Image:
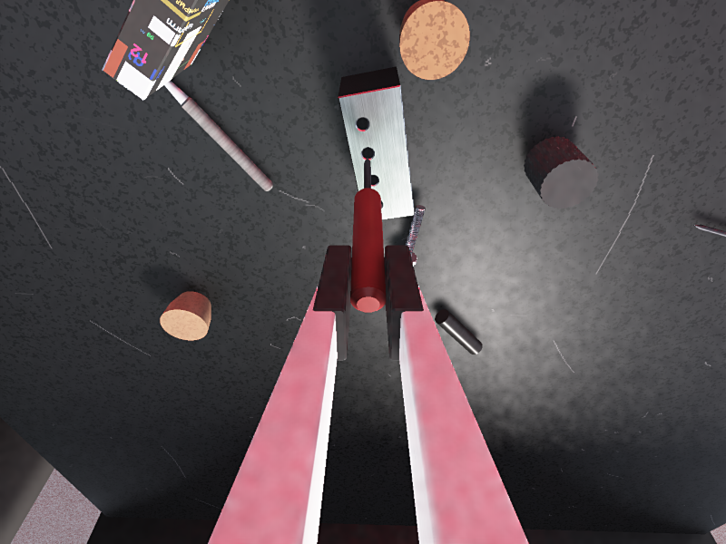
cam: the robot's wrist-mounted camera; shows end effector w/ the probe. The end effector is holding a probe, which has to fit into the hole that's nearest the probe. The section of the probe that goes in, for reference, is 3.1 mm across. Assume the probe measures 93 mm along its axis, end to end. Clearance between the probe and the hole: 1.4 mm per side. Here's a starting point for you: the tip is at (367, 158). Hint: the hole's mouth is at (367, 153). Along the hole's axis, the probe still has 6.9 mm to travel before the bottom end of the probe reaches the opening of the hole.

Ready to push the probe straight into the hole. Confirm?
Yes. It's lined up and straight, so slide it straight in.
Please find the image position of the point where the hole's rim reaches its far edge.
(367, 159)
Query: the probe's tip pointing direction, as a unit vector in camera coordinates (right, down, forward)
[0.01, -0.68, 0.74]
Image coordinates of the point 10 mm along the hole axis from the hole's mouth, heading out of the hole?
(367, 162)
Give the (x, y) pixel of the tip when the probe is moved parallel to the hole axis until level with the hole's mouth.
(367, 151)
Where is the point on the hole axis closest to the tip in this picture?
(367, 159)
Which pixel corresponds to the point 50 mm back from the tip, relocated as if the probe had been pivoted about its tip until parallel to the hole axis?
(367, 216)
